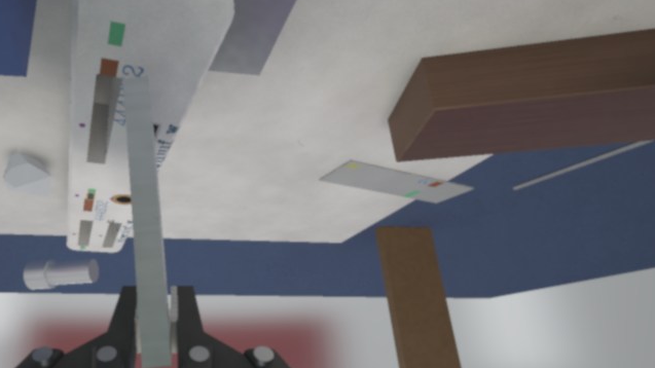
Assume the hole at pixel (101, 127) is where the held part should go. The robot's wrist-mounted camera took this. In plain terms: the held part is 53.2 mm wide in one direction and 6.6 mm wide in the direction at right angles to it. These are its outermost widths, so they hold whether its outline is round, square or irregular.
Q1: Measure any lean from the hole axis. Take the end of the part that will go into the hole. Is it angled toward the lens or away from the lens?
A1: Toward the lens
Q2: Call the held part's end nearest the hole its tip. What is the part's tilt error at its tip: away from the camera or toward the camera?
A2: The tip is off by 6° toward the camera.
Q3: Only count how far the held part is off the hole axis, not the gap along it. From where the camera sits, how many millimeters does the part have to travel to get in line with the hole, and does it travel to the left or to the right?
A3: 14 mm, to the left
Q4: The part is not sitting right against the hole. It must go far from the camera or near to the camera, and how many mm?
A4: Far from the camera, by 10 mm.
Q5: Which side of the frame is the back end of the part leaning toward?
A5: Right
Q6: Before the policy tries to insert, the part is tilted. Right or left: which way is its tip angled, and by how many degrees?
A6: Left, 6 degrees
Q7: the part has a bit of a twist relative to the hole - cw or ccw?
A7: ccw
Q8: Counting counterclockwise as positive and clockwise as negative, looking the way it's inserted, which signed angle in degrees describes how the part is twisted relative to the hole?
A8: 15°
